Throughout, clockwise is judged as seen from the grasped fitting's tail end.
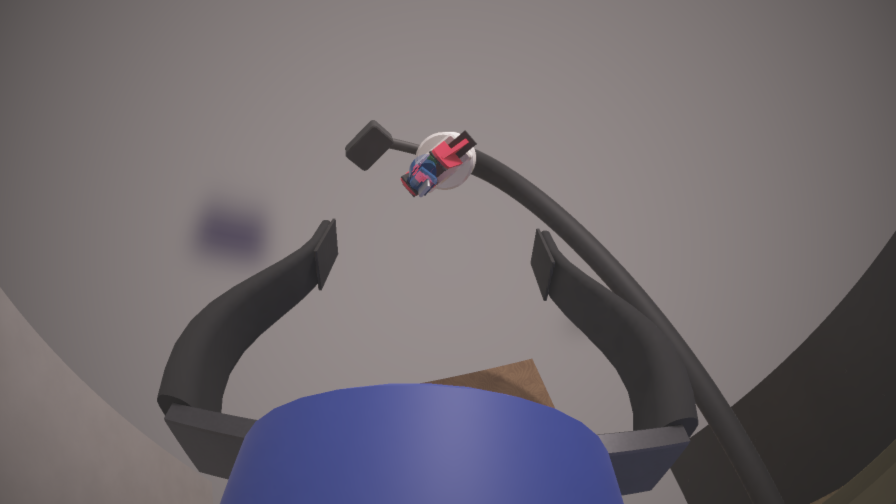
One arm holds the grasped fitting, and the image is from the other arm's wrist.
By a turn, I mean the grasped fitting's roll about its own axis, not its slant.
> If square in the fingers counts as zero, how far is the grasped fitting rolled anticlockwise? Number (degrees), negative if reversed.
-8
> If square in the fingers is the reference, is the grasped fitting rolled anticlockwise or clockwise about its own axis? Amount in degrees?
Clockwise, 8 deg
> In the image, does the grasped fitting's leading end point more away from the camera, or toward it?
Toward
